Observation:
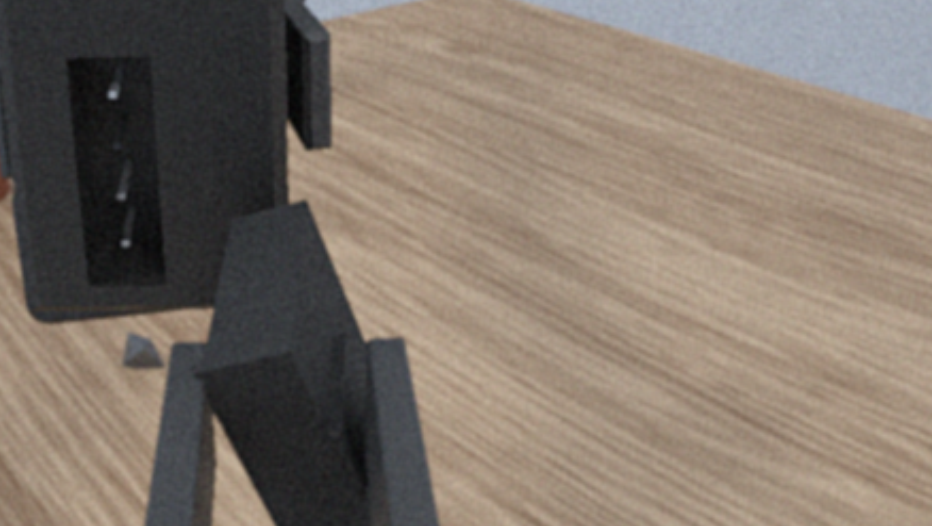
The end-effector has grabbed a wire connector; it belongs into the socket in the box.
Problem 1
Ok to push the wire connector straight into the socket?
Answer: Not yet. Tilt the wire connector's back end 6 degrees right and 5 degrees to the near side, pivoting on its leading end. Twist it 19 degrees clockwise, as seen from its back end. Move the wire connector 0.0220 m left and 0.0142 m to the near side. Then push it straight in.

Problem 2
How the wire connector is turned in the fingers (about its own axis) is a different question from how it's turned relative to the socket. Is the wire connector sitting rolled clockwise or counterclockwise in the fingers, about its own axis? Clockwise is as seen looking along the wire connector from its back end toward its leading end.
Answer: Counterclockwise
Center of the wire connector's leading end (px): [311, 304]
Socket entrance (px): [117, 177]
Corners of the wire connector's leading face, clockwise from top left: [232, 217], [306, 197], [382, 381], [314, 397]
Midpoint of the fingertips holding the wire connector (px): [289, 400]
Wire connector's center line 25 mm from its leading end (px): [297, 458]
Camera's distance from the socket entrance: 11.7 cm
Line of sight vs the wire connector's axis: 37 degrees
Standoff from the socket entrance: 0.0012 m
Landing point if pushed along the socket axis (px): [310, 298]
